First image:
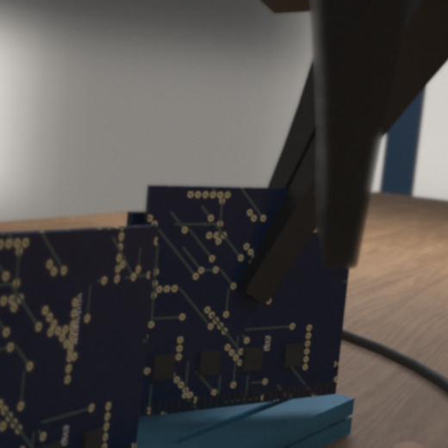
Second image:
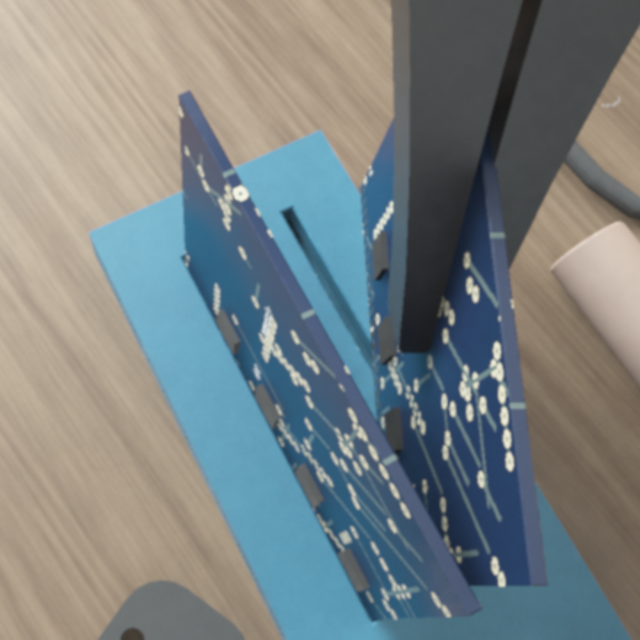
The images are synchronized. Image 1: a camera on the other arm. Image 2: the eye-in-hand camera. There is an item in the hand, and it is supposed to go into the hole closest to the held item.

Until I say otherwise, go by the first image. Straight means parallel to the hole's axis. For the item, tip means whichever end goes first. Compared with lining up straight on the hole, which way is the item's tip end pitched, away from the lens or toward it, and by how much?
Away from the lens, 3°
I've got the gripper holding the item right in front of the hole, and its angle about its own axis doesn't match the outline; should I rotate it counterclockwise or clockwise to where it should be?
Rotate it 25° counterclockwise.
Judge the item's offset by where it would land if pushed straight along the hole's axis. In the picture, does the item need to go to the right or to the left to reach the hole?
It needs to go to the right.
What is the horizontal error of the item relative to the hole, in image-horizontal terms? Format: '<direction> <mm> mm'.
left 1.3 mm
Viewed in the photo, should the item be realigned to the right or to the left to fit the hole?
Right
